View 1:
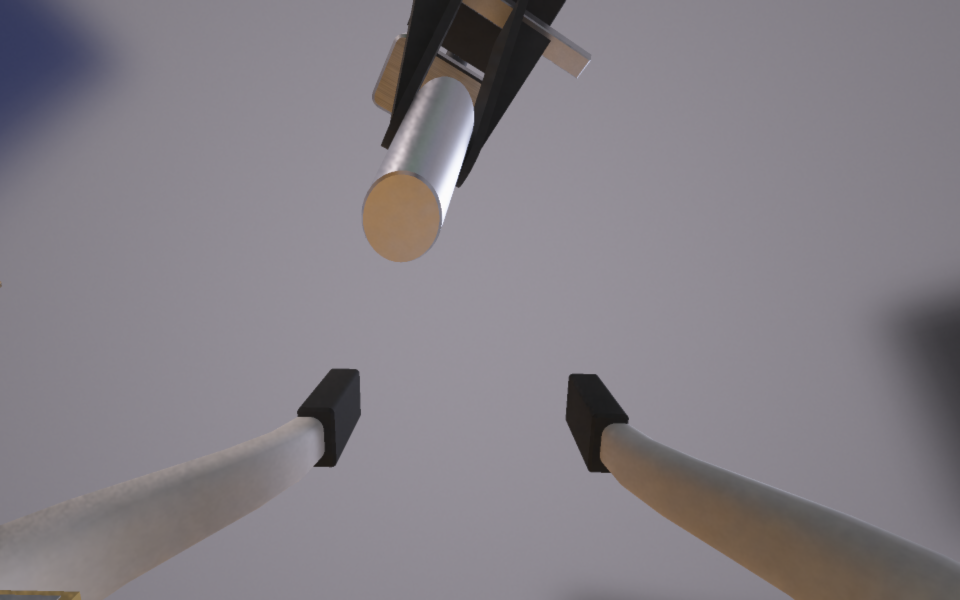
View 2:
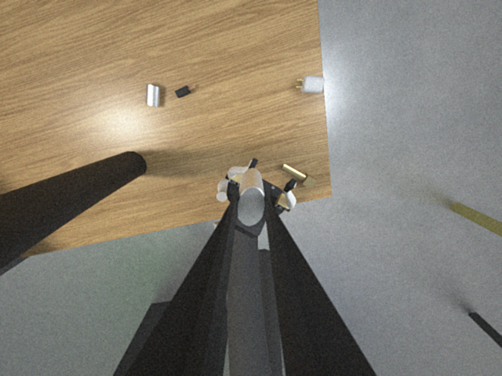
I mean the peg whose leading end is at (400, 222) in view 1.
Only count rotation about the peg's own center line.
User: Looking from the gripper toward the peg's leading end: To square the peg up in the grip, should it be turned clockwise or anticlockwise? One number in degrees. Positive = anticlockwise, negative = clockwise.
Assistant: +9
